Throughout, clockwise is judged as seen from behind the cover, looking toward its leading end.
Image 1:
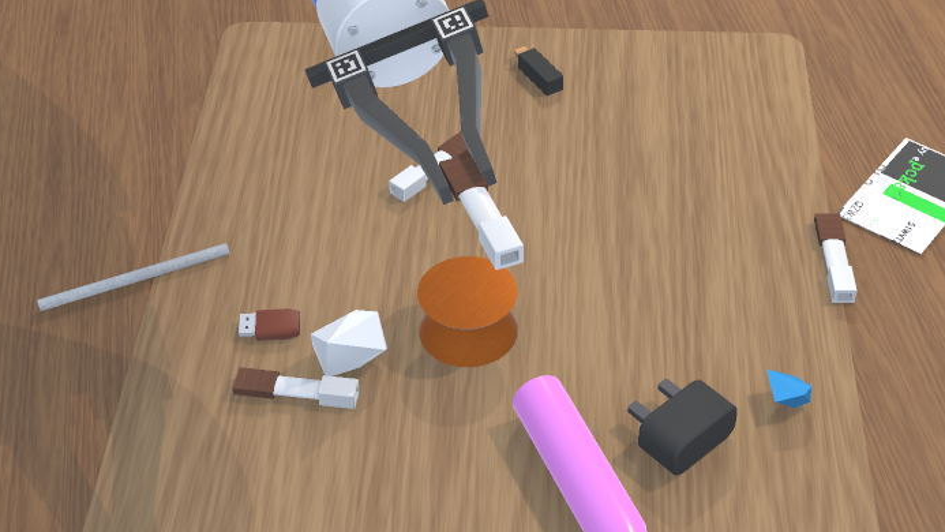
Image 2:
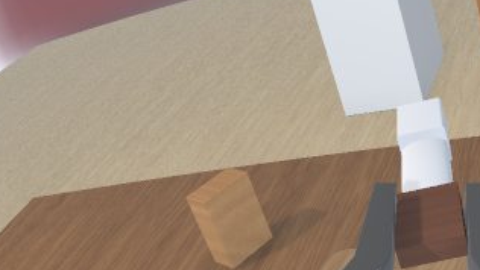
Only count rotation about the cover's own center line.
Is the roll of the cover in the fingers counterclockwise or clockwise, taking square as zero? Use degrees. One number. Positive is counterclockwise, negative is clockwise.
13
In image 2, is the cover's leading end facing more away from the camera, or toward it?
Away
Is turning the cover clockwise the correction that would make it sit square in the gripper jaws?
Yes
